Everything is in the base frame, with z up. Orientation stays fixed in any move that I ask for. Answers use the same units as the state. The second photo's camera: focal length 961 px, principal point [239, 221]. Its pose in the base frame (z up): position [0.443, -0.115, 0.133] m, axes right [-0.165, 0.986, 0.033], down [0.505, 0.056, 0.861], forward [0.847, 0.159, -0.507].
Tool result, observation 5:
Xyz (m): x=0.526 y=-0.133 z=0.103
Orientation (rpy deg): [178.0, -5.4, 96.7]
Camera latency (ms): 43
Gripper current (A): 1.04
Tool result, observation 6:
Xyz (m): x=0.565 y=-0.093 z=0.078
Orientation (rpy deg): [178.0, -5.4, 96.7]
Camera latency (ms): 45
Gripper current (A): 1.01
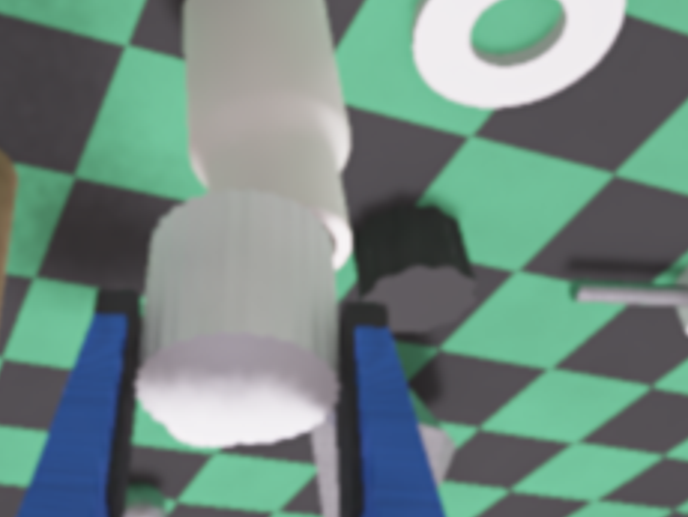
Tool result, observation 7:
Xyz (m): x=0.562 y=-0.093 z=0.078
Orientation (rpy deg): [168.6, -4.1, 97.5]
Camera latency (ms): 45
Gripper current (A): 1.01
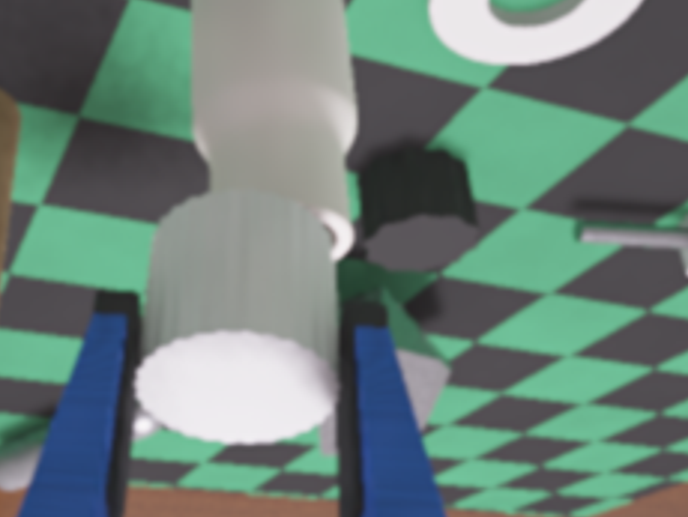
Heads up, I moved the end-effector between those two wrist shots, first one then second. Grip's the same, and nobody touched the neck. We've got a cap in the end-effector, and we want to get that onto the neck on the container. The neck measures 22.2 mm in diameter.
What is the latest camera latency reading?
45 ms
